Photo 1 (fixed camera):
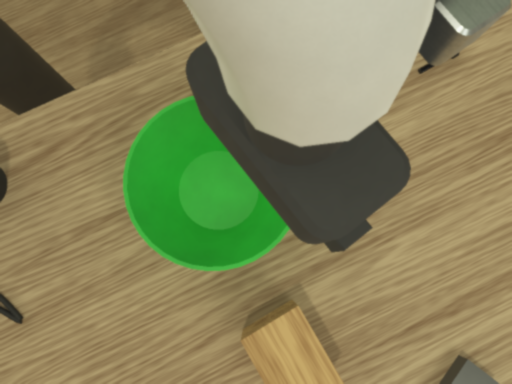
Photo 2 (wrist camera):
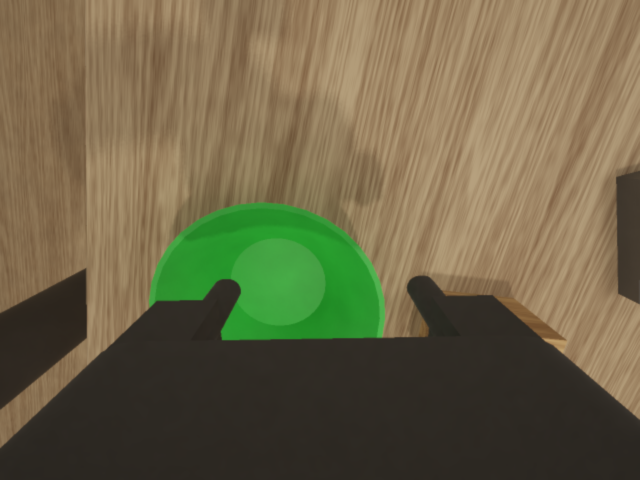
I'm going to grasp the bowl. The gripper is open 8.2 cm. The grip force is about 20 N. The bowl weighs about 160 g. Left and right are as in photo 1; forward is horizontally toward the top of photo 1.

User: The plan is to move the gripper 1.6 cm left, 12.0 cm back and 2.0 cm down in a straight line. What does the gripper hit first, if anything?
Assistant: Nothing
